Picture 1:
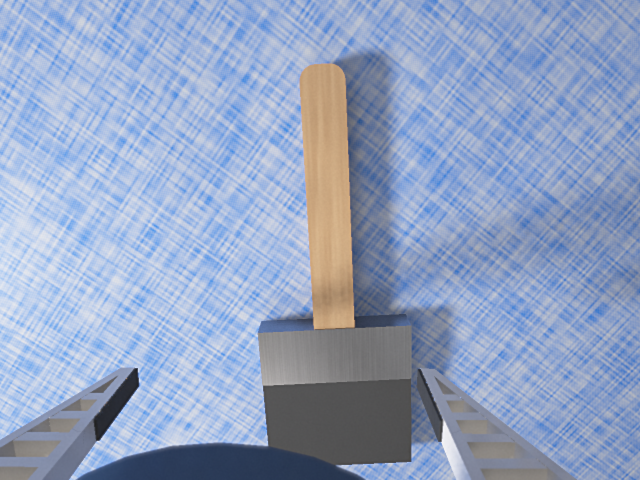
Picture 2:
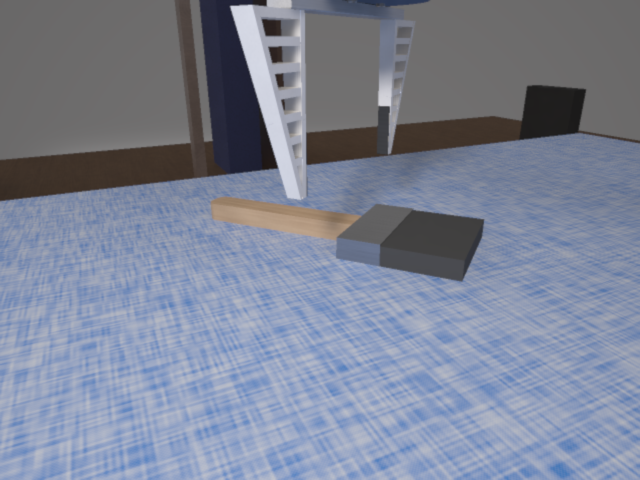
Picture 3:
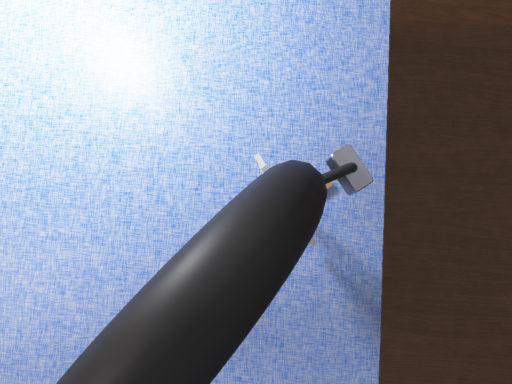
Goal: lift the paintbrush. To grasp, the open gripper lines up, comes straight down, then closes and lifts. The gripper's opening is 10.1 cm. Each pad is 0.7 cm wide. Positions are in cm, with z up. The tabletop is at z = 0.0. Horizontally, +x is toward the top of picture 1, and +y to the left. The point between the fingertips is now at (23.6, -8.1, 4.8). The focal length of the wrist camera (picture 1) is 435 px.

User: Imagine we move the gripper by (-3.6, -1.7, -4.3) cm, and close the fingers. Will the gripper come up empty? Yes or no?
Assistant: No

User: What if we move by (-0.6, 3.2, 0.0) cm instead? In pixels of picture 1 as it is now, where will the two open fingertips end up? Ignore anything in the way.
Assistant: (53, 391) and (329, 392)

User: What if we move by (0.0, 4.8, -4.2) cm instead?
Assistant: (71, 328) and (292, 329)

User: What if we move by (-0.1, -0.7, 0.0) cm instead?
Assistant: (158, 378) and (436, 379)
